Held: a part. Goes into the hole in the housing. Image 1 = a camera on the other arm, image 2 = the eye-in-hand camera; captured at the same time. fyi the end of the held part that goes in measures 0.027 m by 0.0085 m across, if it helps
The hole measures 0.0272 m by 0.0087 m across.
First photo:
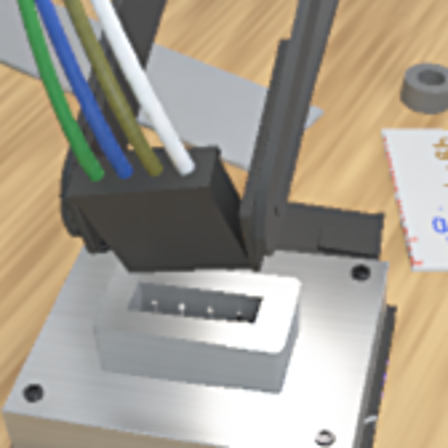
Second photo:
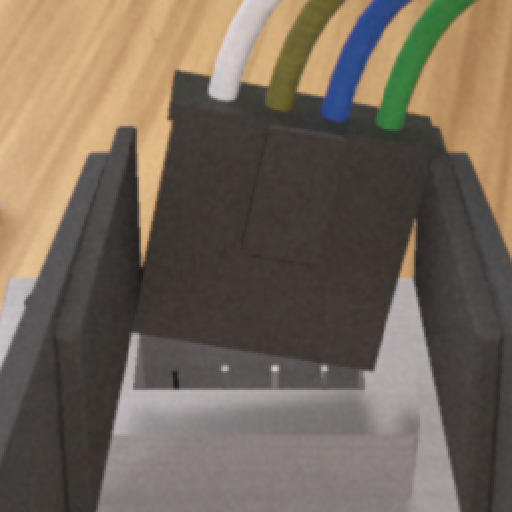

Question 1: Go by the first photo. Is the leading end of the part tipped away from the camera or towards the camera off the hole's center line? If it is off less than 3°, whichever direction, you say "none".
away
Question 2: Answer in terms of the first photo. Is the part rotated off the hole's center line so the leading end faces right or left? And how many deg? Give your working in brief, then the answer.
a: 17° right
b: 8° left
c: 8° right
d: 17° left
Leading end at (193, 254)
20 mm back along its center line: (156, 196)
If it were straight, that would be at (185, 174)
The difference has a component of 30.7 px left
At about 5.34 px/mm, that's 30.7 / 5.34 = 5.7 mm
Its rear end leans asin(5.7 / 20) = 17° that way, so its leading end points right
Answer: a
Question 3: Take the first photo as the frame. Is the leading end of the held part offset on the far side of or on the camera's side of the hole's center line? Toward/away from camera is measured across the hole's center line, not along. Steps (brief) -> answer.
The first photo: leading end at (193, 254), hole at (195, 302)
The second photo: leading end at (253, 331), hole at (249, 360)
Let g be the gap along the axis, d the offset away from the first photo's camera, and s the offset to the right in the first photo
s ≈ 0.7 mm
In the first photo it looks 9.8 mm out along the axis: 0.73 g + 0.69 d = 9.8
In the second photo it looks 3.1 mm out along the axis: 0.62 g - 0.75 d - 0.22 s = 3.1
Solving: g = 9.8 mm, d = 3.8 mm
Answer: far side
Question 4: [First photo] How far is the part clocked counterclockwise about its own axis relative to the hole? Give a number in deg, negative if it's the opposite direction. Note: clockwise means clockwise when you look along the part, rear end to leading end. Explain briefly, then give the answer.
Across its leading end, its midline runs from (133, 256) to (257, 251)
Matched to the hole, that would run from (133, 256) to (257, 251)
So it's rolled about 0°
Answer: 0
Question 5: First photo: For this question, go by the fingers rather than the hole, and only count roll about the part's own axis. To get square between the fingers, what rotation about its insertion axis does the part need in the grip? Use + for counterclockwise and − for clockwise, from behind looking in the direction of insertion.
-2°
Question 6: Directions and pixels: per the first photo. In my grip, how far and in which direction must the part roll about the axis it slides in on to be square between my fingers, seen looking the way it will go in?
2° clockwise
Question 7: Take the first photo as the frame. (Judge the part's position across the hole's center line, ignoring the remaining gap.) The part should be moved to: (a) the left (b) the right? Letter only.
a
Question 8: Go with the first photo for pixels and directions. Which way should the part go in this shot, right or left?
It should go left.
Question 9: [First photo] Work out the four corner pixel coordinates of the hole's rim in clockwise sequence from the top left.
(138, 281), (265, 296), (256, 325), (126, 309)
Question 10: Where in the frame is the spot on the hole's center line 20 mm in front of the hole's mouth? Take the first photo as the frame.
(187, 227)
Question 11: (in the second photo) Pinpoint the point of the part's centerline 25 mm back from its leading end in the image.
(300, 133)
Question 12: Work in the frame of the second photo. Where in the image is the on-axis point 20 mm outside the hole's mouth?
(247, 244)
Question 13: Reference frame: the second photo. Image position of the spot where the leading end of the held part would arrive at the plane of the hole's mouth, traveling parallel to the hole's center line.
(254, 386)
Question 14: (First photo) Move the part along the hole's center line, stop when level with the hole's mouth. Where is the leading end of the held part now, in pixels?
(197, 290)
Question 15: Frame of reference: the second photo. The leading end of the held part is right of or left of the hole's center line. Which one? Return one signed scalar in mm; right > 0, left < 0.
0.5
